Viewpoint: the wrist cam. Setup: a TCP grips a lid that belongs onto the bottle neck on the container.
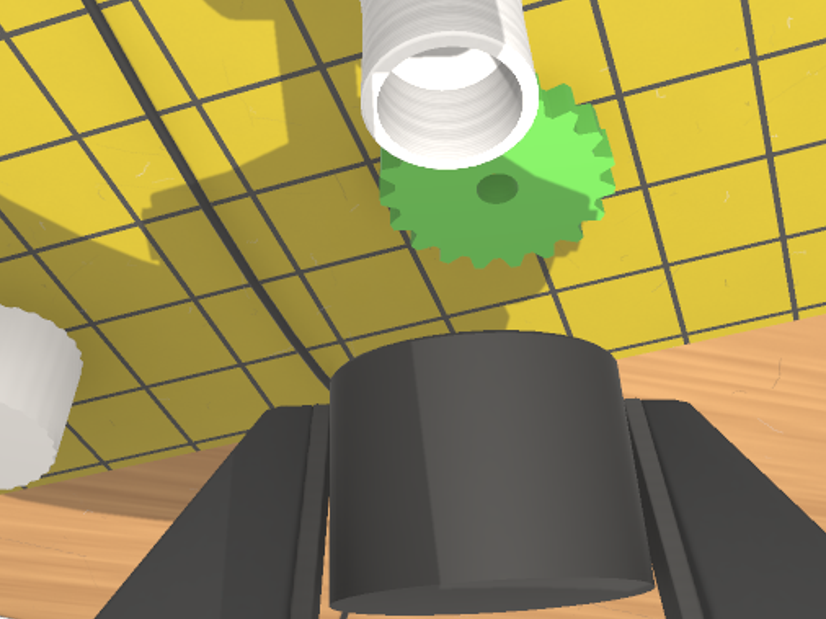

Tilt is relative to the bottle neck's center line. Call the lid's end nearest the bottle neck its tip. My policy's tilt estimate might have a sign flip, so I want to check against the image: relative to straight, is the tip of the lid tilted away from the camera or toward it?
The tip is tilted toward the camera.
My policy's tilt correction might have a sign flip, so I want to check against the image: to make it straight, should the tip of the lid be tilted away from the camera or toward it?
The tip should be tilted away from the camera.
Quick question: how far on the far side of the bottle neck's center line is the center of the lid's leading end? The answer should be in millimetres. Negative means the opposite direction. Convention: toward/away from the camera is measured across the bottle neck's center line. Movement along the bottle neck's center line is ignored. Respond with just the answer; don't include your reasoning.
0
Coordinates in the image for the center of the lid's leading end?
[473, 376]
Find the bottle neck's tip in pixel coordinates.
[450, 105]
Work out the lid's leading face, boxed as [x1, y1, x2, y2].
[330, 328, 616, 414]
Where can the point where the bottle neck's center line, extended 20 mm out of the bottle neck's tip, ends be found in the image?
[461, 237]
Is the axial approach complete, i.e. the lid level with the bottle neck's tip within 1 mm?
no
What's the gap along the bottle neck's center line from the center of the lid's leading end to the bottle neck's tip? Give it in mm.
35 mm
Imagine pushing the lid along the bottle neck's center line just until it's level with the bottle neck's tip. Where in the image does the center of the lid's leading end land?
[450, 109]
